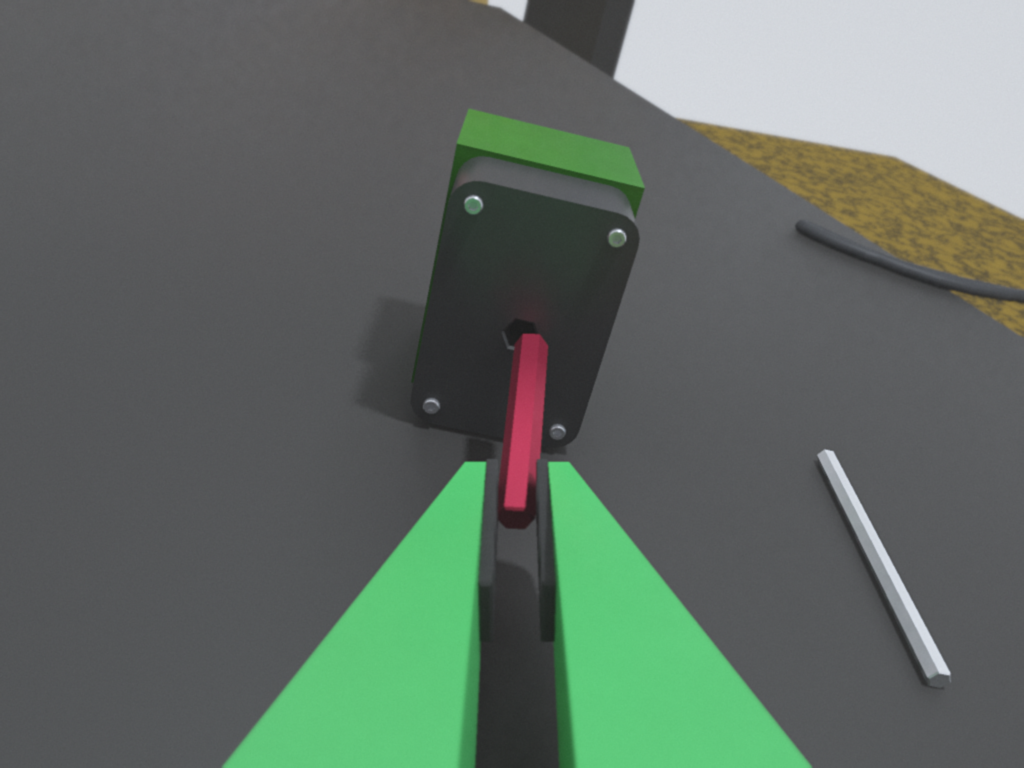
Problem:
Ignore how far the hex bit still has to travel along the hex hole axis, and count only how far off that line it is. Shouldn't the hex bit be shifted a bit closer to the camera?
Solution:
Yes
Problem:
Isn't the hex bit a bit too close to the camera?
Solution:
No
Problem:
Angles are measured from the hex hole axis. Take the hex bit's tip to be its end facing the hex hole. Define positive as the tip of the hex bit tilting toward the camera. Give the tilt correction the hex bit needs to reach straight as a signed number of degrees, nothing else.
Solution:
-13.7
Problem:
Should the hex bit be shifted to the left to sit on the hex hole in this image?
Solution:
Yes
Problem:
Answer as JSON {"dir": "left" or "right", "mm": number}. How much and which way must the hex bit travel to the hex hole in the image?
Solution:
{"dir": "left", "mm": 3}
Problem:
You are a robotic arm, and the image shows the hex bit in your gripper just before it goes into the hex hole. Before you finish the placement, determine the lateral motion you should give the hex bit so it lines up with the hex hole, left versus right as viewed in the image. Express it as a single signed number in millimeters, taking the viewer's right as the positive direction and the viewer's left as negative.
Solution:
-3 mm
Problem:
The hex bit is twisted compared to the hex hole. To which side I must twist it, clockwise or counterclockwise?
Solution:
Clockwise
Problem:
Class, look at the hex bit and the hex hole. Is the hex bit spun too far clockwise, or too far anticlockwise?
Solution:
anticlockwise
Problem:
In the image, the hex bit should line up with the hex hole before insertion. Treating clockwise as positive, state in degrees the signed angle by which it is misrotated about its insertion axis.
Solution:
-13.1°
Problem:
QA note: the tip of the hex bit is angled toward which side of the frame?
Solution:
Right
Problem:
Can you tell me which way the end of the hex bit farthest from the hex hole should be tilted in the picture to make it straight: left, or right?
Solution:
Right
